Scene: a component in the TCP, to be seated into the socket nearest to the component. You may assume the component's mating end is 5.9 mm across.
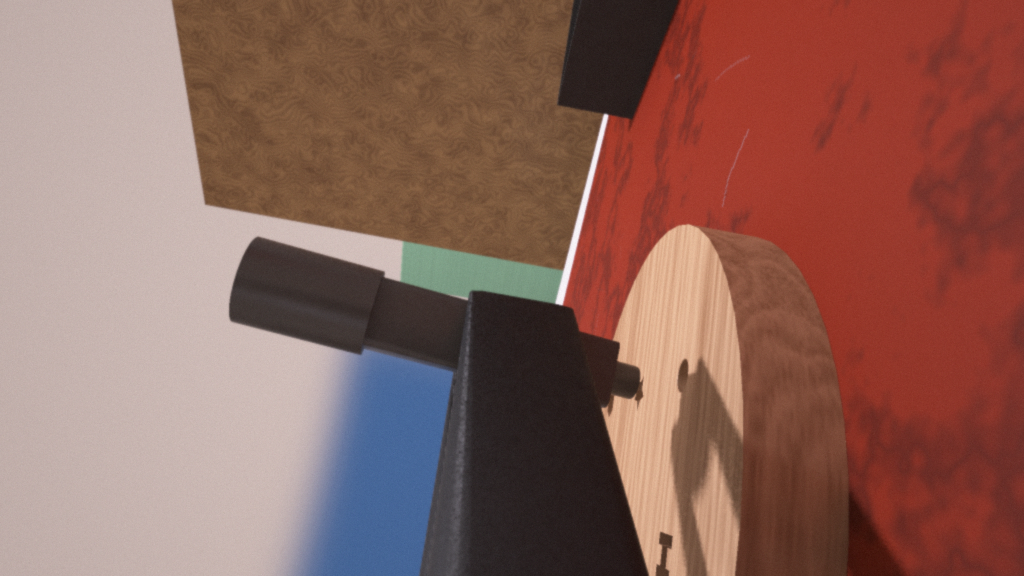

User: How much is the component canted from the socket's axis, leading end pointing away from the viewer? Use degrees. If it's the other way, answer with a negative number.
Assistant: +7
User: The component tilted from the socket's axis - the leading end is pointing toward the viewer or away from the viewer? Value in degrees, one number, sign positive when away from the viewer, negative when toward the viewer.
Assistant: +7
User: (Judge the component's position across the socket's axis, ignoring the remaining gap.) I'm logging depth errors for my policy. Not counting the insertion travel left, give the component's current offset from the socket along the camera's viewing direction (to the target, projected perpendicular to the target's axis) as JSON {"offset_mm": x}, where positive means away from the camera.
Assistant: {"offset_mm": -4.7}
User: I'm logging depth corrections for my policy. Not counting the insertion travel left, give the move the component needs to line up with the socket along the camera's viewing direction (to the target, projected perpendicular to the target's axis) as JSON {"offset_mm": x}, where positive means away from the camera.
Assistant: {"offset_mm": 4.7}
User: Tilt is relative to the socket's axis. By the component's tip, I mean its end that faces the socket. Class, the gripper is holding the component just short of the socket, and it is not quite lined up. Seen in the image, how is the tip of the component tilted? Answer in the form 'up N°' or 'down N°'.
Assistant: down 5°
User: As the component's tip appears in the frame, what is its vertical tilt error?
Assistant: Tip tilted down
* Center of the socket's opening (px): [682, 375]
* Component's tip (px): [633, 383]
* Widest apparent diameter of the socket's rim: 34 px
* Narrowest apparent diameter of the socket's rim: 10 px
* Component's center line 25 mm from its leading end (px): [495, 345]
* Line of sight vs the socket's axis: 73°
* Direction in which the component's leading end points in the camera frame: [0.95, 0.27, 0.14]
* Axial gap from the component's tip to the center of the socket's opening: 9.6 mm
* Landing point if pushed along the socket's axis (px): [687, 392]
